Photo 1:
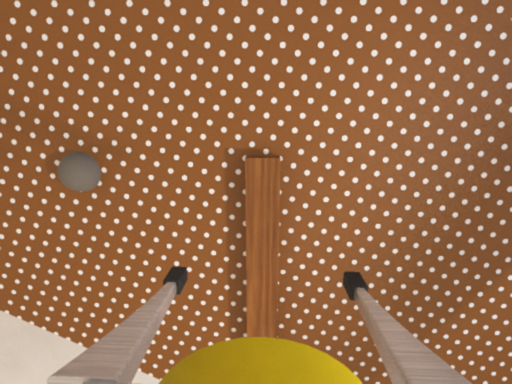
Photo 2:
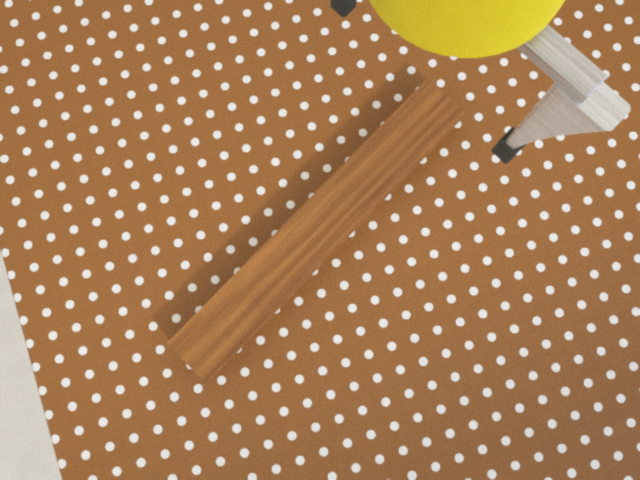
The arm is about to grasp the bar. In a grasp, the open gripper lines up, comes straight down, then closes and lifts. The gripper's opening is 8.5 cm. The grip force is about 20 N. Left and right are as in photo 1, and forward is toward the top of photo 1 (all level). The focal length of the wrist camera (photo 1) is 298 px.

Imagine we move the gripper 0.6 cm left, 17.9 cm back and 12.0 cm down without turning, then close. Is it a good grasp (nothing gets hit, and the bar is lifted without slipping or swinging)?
No.

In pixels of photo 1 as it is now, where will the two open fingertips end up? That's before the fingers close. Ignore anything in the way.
[219, 365] and [298, 368]
